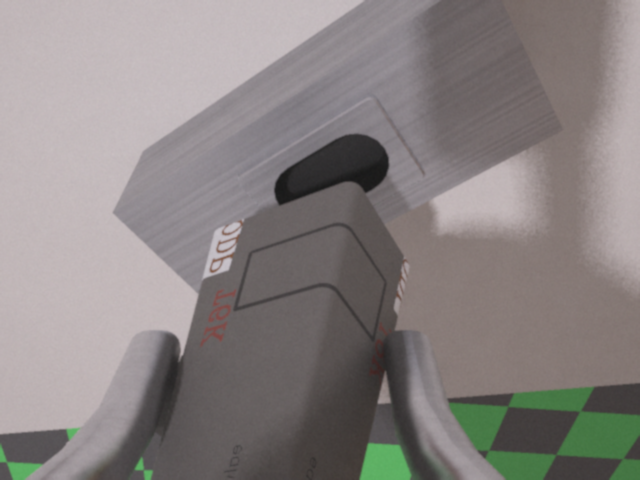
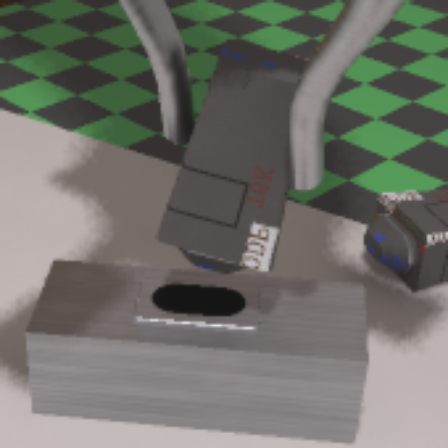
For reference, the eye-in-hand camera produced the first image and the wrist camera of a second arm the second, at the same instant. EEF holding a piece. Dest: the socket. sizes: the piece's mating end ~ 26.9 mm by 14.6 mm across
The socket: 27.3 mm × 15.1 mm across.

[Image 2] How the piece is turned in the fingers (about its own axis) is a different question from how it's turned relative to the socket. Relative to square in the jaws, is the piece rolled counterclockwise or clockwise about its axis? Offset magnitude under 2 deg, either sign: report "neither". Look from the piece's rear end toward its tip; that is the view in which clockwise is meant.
counterclockwise

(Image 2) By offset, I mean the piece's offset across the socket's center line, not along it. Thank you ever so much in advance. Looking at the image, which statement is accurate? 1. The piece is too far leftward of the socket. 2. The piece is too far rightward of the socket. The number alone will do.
2

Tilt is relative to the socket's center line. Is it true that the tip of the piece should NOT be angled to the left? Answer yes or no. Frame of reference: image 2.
yes

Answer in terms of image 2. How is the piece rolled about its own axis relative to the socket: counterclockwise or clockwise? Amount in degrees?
clockwise, 4.4 deg

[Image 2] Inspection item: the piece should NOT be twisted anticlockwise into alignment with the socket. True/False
False

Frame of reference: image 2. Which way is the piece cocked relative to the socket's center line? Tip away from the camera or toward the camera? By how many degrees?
away, 1.0 deg
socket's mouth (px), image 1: x=330, y=178
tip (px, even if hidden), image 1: x=318, y=219
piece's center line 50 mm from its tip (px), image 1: x=264, y=439
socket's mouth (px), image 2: x=198, y=299
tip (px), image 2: x=211, y=263
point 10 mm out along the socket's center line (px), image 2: x=199, y=270
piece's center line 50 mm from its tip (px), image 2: x=256, y=101
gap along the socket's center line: 12.7 mm
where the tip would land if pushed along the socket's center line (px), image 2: x=209, y=300
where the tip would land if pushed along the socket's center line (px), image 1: x=319, y=186

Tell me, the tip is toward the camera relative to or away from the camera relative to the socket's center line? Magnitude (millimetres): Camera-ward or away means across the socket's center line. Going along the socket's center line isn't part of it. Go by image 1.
away, 2.0 mm

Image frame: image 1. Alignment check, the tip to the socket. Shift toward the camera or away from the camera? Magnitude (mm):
toward, 2.0 mm
